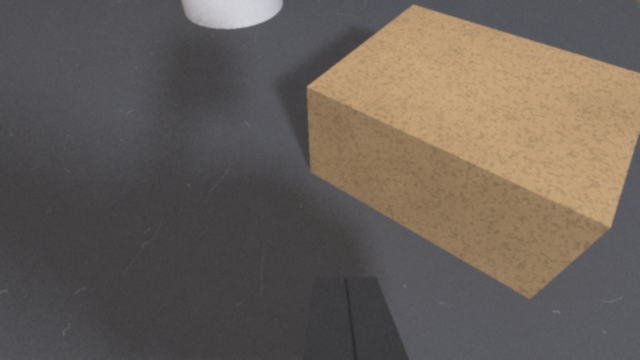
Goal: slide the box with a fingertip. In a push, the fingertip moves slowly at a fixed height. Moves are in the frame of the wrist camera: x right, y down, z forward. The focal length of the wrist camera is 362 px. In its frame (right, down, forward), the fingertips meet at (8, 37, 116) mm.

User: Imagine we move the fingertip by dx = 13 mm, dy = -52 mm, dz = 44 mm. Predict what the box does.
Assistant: It slides, and turns clockwise by about 20° (seen from above).
